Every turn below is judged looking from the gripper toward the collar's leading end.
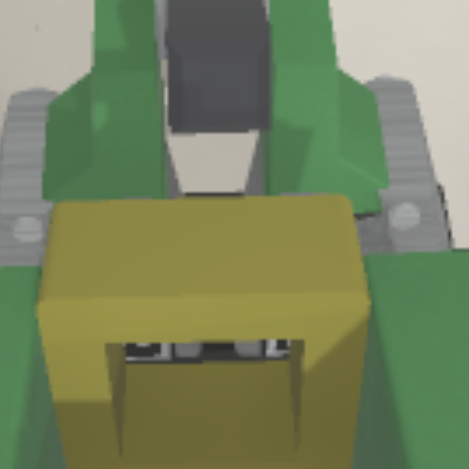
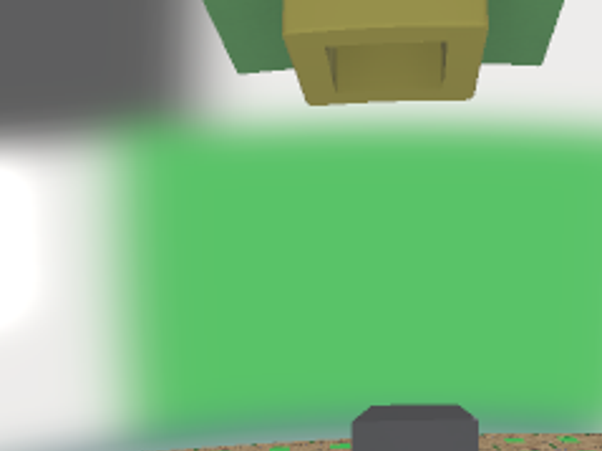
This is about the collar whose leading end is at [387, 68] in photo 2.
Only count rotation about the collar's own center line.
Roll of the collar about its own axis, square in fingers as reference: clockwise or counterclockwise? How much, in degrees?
0°
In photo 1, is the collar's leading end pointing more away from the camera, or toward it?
Away
